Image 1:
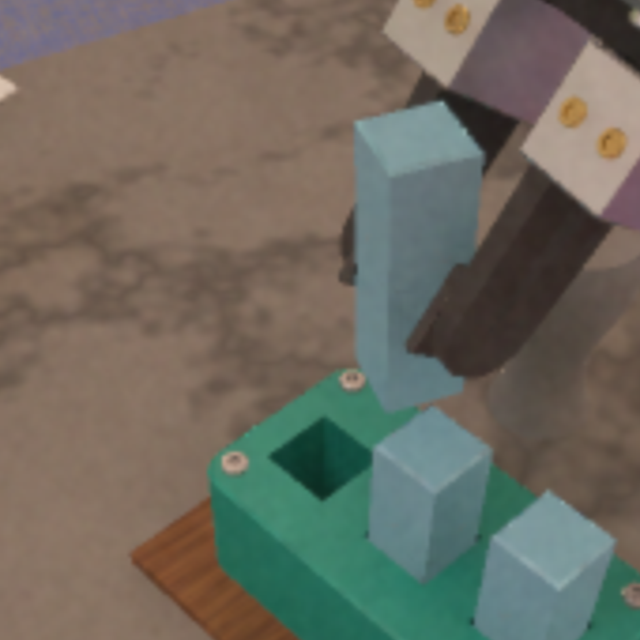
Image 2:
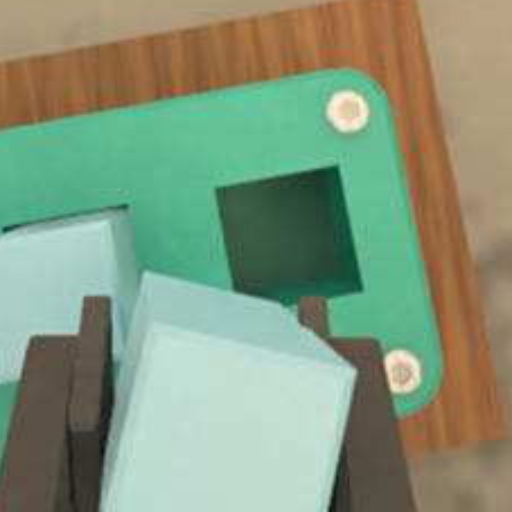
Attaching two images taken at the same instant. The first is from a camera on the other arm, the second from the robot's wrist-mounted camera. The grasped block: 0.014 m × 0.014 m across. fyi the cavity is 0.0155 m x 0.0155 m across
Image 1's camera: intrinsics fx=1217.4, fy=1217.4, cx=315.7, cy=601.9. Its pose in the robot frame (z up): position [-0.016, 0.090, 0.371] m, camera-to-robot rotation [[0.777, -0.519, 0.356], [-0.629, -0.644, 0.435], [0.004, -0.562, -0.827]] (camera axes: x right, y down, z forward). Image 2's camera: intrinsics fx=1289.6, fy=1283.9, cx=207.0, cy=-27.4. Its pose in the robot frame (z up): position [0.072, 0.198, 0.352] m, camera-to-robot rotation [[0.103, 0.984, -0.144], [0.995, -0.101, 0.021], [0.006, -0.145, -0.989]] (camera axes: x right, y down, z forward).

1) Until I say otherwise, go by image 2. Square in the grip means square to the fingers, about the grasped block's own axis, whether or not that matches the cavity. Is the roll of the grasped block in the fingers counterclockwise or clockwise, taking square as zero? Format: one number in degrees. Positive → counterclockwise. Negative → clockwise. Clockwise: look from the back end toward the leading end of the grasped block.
-13
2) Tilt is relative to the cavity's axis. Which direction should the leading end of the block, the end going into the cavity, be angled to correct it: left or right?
right
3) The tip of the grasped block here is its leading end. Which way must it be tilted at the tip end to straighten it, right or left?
right
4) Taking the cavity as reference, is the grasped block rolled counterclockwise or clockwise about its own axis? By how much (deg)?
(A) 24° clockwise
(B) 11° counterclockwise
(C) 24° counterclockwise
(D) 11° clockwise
A
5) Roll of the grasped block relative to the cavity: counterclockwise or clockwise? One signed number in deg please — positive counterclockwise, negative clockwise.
-24
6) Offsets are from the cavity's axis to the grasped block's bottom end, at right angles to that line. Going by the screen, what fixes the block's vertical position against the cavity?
Bring it higher
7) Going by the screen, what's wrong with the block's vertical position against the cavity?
It's low
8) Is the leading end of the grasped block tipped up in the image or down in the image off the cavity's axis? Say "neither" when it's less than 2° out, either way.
neither
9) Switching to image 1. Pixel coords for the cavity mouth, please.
[323, 457]
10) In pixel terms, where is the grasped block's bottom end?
[409, 378]
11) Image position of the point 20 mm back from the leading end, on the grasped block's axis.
[412, 286]
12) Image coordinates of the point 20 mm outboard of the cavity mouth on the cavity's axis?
[324, 383]
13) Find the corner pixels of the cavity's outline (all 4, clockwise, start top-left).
[266, 456], [324, 415], [380, 458], [322, 502]
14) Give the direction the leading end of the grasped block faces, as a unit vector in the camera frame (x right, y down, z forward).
[0.03, 0.59, 0.81]
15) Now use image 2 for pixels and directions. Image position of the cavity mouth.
[288, 239]
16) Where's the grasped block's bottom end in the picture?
[195, 356]
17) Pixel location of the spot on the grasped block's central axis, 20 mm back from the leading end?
[206, 388]
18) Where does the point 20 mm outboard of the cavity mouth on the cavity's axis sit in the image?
[301, 250]
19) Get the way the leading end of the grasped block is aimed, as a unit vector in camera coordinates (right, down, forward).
[-0.06, 0.16, 0.99]
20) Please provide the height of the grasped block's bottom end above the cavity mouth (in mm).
25.2
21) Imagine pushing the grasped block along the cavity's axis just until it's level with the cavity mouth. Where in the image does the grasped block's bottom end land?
[195, 324]
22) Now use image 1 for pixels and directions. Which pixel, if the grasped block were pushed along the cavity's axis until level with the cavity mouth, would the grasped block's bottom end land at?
[400, 473]
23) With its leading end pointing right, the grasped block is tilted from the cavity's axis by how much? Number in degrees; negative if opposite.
2
